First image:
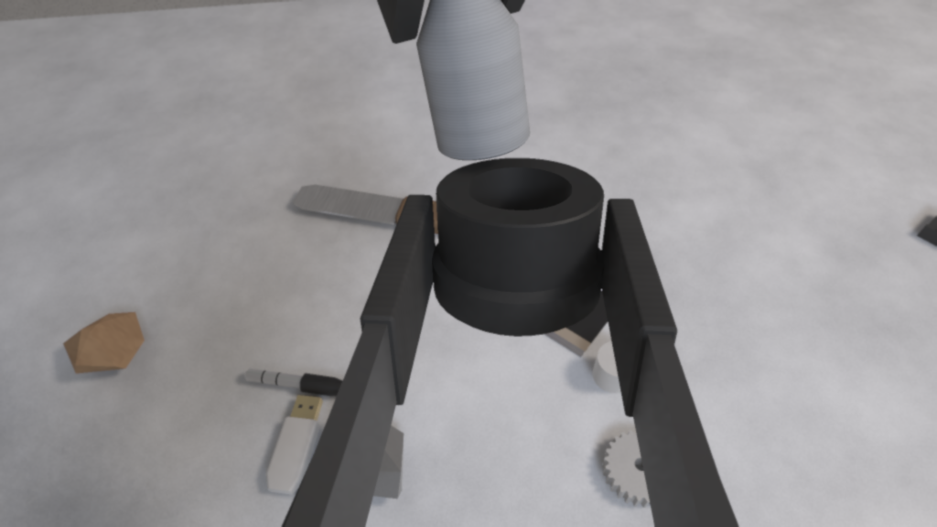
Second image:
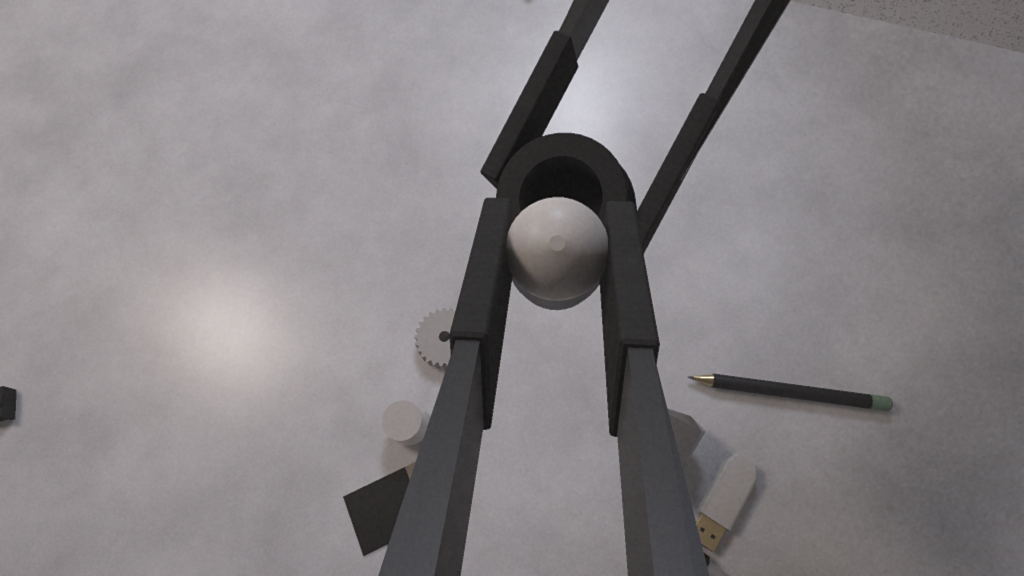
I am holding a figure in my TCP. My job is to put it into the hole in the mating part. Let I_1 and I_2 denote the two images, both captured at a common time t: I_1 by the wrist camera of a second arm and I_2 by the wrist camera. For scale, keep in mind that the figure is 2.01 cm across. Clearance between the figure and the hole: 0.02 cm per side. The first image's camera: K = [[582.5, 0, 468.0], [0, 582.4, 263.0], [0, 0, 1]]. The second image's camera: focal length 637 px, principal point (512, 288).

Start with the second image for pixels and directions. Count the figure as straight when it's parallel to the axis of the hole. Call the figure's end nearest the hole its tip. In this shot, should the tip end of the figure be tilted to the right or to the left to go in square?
It should be tilted to the right.
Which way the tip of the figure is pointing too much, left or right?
It points too much to the left.
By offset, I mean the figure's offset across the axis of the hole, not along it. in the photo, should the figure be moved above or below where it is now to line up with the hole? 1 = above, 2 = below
1
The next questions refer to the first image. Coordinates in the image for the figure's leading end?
(483, 140)
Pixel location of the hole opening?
(519, 187)
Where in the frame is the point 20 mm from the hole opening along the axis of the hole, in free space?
(522, 83)
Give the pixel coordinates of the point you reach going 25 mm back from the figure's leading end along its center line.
(464, 19)
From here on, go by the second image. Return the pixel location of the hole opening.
(560, 197)
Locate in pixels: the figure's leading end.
(556, 267)
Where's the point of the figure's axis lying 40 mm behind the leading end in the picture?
(556, 248)
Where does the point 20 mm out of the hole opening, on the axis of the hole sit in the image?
(546, 179)
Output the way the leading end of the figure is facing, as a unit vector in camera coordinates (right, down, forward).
[0.07, 0.05, 1.00]
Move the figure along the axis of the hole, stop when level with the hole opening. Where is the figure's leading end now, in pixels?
(558, 269)
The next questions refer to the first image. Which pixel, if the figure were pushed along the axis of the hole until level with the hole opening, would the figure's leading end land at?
(483, 157)
